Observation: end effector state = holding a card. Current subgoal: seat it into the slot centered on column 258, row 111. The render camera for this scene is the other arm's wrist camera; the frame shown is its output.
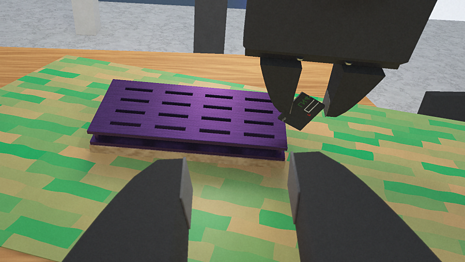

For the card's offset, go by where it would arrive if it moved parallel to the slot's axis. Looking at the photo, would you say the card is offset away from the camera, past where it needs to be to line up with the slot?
No

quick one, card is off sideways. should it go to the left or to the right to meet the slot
to the left

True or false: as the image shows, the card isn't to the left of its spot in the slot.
True

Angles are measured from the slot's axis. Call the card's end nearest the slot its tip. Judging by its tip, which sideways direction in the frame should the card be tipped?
Right
